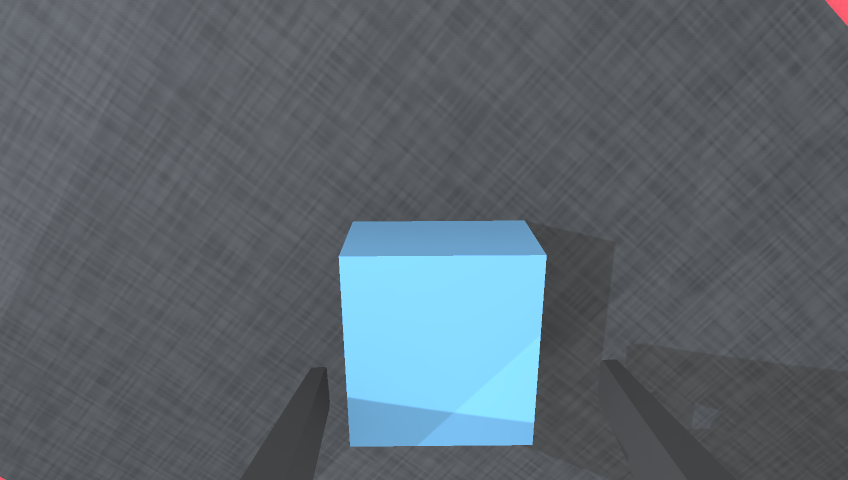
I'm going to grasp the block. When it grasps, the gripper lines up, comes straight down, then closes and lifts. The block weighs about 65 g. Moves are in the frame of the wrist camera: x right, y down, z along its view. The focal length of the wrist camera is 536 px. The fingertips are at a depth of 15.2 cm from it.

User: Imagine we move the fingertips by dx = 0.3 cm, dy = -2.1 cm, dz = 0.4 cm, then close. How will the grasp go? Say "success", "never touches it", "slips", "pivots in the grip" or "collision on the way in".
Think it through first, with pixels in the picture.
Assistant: Open fingertips: (339, 309) and (603, 302)
Their height above the table: 0.3 cm
Way in: clear.
The fingers overlap it by 2.5 cm from their tips.
Width at the pads: 4.8 cm
Once gripped, the pads press on it head-on.
Weight: about 65 g
Center of mass: (440, 330), 0.2 cm horizontally from the middle of where it's gripped
The pads can hold that.
Answer: success
